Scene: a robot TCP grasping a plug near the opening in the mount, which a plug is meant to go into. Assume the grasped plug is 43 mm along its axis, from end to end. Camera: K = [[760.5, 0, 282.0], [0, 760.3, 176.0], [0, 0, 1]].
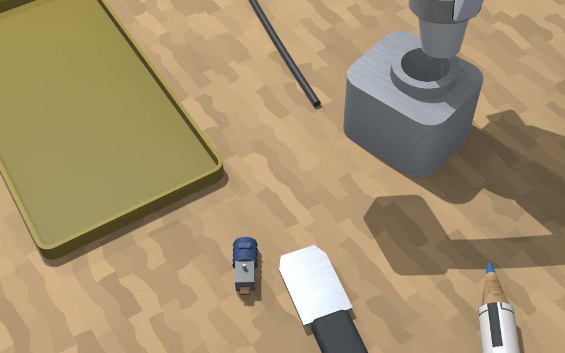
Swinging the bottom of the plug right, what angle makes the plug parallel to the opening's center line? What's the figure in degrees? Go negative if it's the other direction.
-4.5
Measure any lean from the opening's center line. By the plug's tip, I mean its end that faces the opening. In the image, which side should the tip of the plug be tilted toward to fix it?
Left
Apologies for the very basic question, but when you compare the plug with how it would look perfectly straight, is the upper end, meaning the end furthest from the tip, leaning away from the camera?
Yes
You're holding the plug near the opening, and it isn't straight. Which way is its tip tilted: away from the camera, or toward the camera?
toward
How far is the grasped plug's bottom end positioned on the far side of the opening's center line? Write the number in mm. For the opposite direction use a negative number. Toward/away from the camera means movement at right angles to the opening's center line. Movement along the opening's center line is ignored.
4.3
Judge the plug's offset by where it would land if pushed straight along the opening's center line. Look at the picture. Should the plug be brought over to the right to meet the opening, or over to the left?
left
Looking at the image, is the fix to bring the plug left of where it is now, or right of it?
The fix is to bring it left.
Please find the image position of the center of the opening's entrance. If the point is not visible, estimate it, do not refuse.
(425, 64)
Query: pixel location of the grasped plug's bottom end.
(440, 46)
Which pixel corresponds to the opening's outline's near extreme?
(422, 81)
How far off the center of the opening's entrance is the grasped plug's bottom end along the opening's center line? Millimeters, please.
11.2 mm
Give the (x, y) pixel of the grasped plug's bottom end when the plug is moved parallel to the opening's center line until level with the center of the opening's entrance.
(437, 61)
